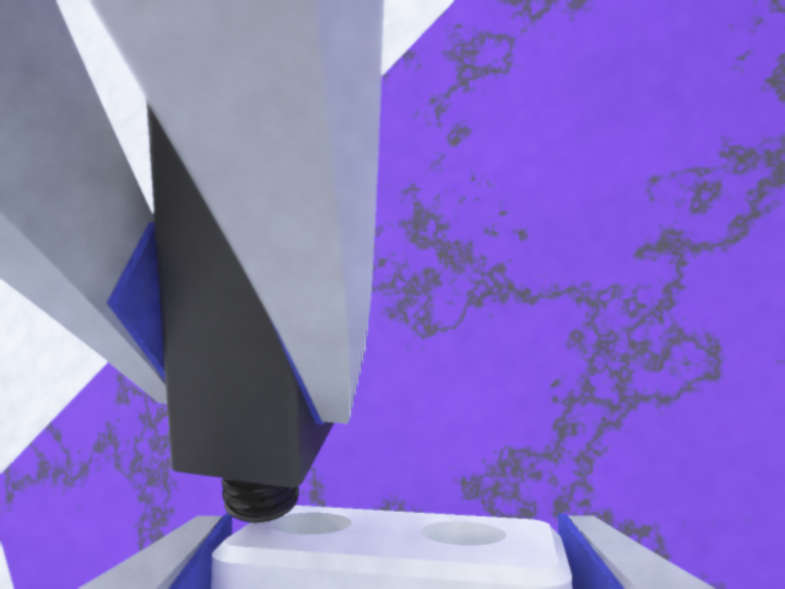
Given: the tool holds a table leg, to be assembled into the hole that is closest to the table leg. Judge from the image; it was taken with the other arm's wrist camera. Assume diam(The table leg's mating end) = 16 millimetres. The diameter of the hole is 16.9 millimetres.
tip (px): (261, 500)
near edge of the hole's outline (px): (312, 534)
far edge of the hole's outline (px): (309, 512)
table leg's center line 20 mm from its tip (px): (257, 415)
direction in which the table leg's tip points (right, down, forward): [-0.02, 0.95, 0.33]
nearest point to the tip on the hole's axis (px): (311, 502)
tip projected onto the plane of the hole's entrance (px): (260, 520)
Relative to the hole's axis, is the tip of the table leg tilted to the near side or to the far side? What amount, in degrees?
23° to the far side
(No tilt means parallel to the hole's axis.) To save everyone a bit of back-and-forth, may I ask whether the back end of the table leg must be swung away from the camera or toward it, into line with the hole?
Away
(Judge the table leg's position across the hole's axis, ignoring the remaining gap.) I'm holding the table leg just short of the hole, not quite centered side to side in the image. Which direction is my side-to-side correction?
Rightward.
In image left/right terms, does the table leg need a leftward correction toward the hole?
No
